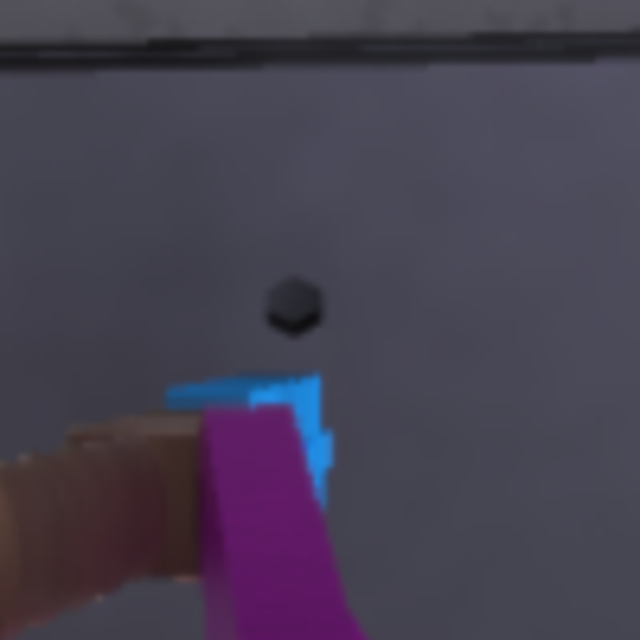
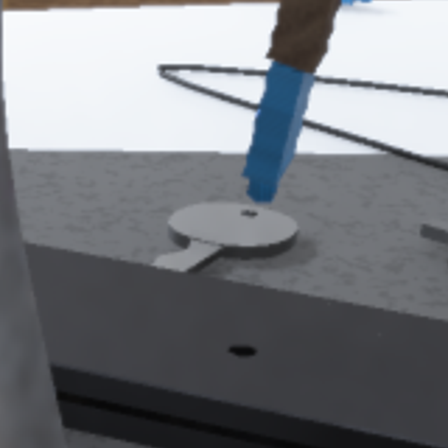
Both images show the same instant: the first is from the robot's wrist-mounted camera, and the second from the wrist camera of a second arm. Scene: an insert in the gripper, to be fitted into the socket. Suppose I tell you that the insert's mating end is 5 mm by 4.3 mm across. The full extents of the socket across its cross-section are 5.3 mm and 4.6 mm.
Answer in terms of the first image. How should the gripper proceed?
Tilt the insert's tail end 12° right and 16° away from the camera, pivoting on its leading end. Shift the insert 2.8 mm towards the camera. Then guide it straight in.
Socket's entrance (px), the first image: (294, 307)
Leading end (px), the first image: (298, 449)
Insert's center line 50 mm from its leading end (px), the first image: (108, 514)
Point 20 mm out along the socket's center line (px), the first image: (300, 383)
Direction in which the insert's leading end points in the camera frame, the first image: [0.26, -0.09, 0.96]
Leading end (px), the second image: (260, 195)
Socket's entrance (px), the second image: (242, 350)
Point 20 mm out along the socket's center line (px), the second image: (251, 237)
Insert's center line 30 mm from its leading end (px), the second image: (300, 39)
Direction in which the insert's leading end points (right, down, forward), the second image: [-0.15, 0.80, 0.58]
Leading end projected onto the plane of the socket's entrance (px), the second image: (249, 344)
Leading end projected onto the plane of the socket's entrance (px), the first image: (291, 342)
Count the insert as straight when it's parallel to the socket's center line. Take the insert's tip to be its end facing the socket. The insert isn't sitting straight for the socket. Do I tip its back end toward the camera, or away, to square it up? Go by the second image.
Away
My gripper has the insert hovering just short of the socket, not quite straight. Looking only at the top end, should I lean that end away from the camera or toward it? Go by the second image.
Away from the camera.
